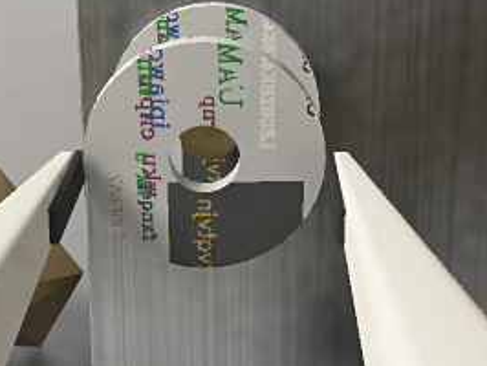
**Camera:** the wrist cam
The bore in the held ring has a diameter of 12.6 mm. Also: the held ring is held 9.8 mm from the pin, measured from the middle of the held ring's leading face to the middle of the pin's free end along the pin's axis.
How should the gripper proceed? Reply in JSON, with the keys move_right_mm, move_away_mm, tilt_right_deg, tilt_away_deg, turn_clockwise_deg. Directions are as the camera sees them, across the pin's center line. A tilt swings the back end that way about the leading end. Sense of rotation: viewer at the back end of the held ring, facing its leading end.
{"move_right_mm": -0.1, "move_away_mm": -0.5, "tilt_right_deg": -3, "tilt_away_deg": -3, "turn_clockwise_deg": 0}
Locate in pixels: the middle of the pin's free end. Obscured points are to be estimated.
[208, 132]
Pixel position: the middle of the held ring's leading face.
[205, 150]
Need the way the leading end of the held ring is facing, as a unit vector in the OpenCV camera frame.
[-0.02, -0.33, 0.94]
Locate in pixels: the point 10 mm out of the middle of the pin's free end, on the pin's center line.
[204, 148]
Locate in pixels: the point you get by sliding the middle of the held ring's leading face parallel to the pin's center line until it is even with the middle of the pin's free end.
[208, 134]
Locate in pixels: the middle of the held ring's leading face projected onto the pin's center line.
[204, 148]
